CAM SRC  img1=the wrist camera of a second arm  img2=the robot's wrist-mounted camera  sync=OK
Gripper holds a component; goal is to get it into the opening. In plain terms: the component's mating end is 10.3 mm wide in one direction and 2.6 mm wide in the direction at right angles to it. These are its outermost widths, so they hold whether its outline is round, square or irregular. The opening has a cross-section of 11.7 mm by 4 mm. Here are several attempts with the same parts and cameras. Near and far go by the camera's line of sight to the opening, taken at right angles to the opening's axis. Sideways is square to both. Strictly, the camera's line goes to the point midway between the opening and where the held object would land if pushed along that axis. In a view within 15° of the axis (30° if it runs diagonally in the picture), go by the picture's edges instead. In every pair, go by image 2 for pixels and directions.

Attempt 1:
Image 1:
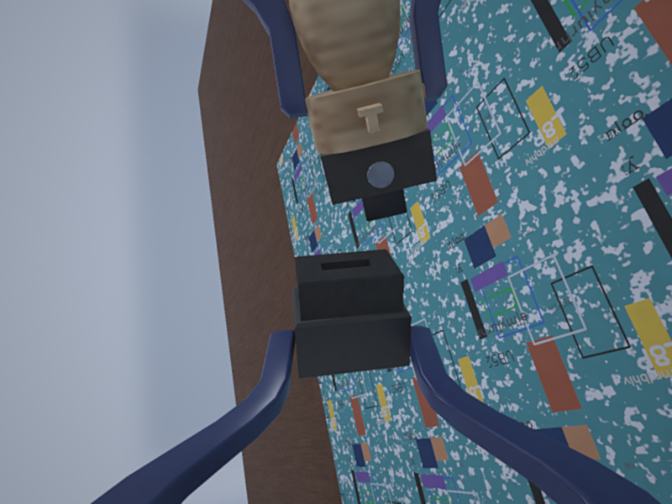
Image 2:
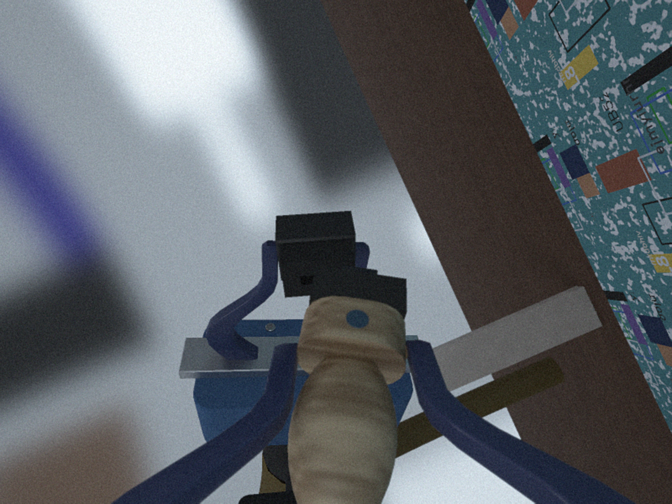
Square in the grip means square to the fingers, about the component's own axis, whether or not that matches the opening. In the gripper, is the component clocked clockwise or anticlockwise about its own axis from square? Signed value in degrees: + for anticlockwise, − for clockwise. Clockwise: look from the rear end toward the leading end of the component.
-7
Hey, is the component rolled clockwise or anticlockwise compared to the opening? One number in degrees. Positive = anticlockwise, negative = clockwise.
-7
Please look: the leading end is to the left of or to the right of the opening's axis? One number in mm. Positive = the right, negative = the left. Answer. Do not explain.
12.7
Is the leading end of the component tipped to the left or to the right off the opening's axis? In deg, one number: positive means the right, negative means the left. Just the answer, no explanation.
11
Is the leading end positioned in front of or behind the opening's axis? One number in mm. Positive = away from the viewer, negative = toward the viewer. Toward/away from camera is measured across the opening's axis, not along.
-9.3
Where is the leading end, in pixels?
(359, 270)

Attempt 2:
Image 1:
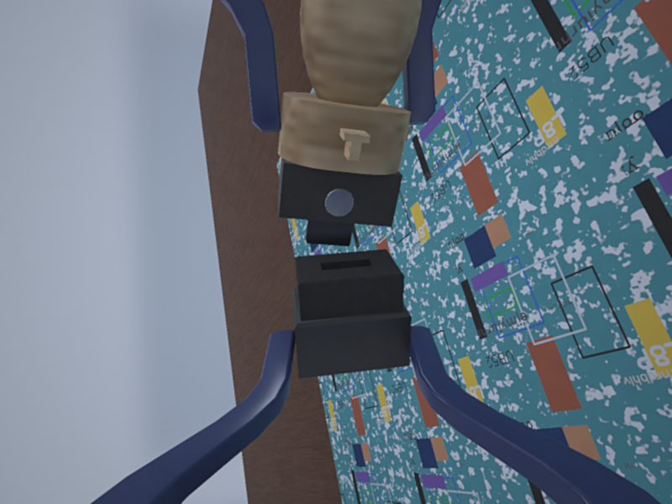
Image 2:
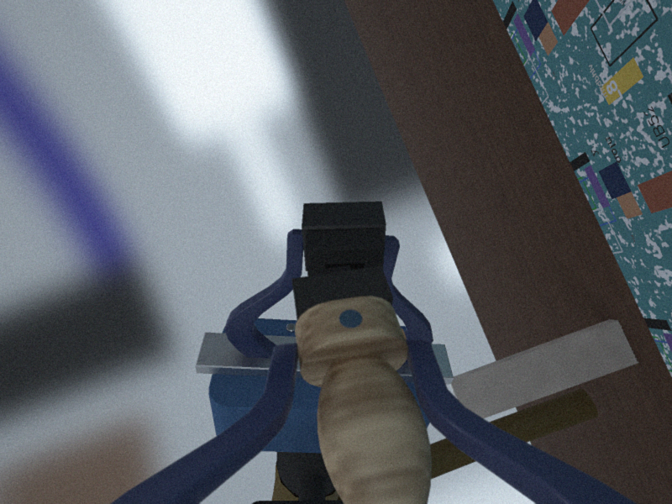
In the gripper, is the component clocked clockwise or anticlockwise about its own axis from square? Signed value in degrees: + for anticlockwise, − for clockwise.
0
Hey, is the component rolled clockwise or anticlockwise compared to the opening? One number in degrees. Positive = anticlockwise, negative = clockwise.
0
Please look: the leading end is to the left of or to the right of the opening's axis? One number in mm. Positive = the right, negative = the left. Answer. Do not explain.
-3.8
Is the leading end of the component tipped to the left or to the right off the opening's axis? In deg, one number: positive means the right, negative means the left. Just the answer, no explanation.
-10
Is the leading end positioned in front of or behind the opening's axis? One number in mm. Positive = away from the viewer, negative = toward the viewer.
-3.3
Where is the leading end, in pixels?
(332, 270)

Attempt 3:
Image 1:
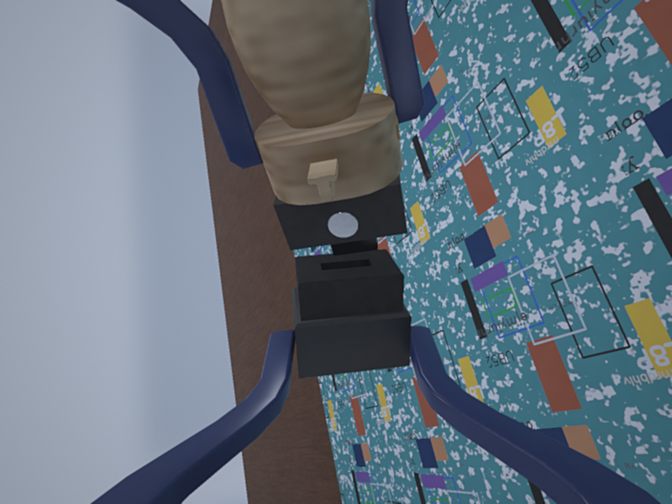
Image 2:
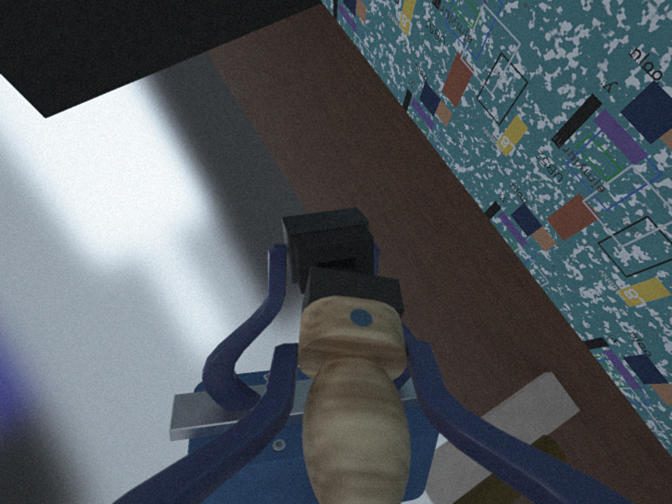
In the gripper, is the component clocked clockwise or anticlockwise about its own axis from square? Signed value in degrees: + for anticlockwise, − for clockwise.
-13
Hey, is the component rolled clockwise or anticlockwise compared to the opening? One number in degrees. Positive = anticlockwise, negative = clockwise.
-13
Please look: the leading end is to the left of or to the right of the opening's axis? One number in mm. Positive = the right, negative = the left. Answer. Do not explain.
1.8
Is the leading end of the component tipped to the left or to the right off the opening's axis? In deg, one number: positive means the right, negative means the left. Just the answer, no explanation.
18
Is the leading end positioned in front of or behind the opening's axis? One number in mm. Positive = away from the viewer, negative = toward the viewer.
1.4
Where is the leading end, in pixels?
(348, 272)

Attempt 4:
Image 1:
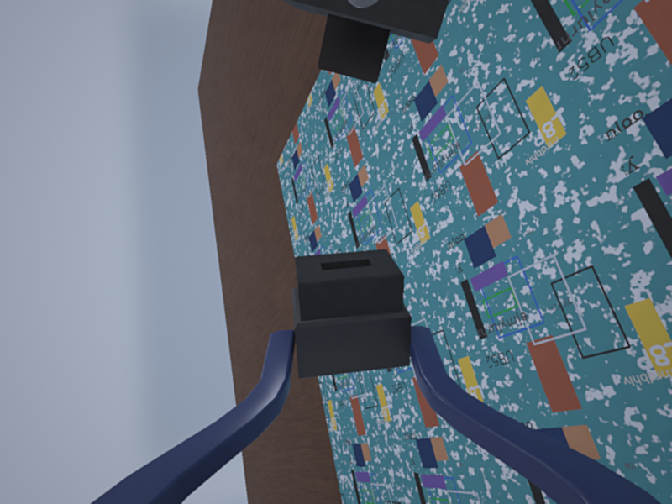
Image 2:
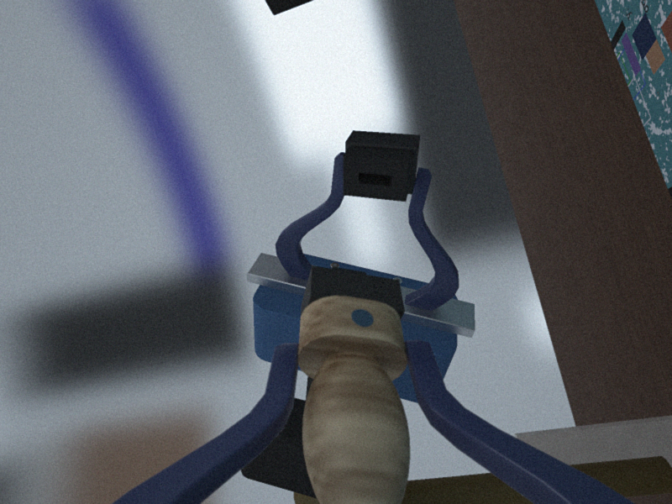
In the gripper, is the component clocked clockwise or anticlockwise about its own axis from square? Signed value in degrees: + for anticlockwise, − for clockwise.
-15
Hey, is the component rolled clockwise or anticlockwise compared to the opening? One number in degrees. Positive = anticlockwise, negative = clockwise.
-15
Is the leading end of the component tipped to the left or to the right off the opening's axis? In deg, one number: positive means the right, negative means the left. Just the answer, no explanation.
-16
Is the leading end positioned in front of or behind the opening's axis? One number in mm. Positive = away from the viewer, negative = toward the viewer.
11.4
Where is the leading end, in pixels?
(348, 272)
